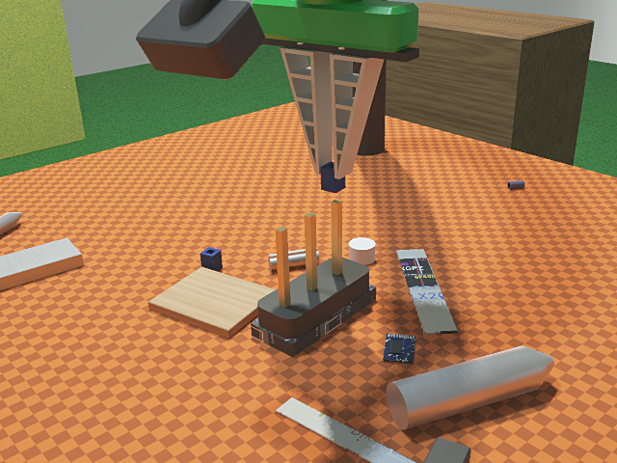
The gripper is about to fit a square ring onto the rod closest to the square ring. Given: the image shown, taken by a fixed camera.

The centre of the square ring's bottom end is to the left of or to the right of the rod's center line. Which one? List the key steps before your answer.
Bottom at (333, 188), rod at (336, 200)
Gap along the axis ≈ 10.1 mm
Pushed straight on, it lands at (333, 201)
Its miss has a component of 2.9 px to the left
Scale that way ≈ 1.33 px/mm
Offset = 2.9 / 1.33 = 2.2 mm
=> Left
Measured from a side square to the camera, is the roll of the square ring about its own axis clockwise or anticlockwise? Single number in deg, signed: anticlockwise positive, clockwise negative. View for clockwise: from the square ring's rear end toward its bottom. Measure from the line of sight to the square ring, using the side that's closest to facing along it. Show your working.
Across its bottom, its midline runs from (325, 186) to (340, 190)
Square to the camera, that would run from (324, 189) to (342, 188)
So it's rolled about 36° clockwise
=> -36
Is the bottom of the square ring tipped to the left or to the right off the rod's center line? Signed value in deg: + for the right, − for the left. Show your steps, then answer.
Bottom at (333, 188)
10 mm back along its center line: (333, 176)
If it were straight, that would be at (333, 176)
The difference has a component of 0.0 px to the right
At about 1.36 px/mm, that's 0.0 / 1.36 = 0.0 mm
Its rear end leans asin(0.0 / 10) = 0° that way
=> 0
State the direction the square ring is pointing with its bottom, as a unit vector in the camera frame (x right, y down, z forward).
[0.03, 0.90, 0.44]
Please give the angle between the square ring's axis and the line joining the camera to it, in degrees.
68°
